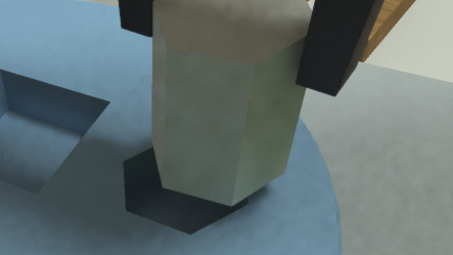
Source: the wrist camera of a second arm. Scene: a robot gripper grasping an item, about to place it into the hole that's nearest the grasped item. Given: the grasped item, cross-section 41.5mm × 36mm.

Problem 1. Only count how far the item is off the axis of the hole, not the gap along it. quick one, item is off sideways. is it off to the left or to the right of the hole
to the right
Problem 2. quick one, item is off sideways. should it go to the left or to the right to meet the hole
to the left
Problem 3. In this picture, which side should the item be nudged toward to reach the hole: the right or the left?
It should be nudged toward the left.
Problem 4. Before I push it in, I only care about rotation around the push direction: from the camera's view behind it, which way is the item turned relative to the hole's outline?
Counterclockwise
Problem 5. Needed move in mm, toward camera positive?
3 mm
